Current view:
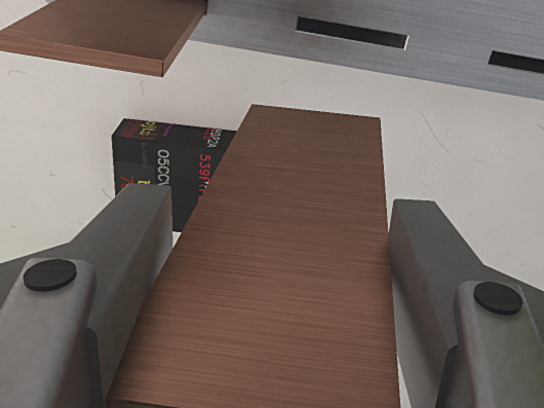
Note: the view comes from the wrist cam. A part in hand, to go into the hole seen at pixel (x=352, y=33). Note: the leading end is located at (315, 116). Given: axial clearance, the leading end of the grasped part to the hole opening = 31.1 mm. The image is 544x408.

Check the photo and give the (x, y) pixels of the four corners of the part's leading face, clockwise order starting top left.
(252, 103), (380, 117), (378, 130), (251, 116)
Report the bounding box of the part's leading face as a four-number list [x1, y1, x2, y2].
[251, 103, 380, 130]
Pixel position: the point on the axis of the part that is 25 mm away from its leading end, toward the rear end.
(304, 164)
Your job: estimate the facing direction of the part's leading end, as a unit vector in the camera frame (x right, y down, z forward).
[0.10, -0.45, 0.89]
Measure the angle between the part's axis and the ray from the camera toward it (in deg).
22.4
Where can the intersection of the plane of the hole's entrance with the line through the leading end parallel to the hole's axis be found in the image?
(313, 71)
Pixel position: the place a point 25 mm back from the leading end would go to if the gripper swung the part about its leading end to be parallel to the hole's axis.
(317, 170)
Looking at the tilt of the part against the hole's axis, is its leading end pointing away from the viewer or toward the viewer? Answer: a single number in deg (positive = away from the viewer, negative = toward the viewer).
3.9
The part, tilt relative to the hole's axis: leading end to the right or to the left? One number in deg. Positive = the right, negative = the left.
5.4
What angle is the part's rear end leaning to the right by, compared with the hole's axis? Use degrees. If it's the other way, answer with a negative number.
-5.4
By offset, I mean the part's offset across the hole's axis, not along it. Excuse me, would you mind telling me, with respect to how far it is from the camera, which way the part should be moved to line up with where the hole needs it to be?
Nearer the camera
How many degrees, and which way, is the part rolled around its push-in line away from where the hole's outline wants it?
6.0° counterclockwise.
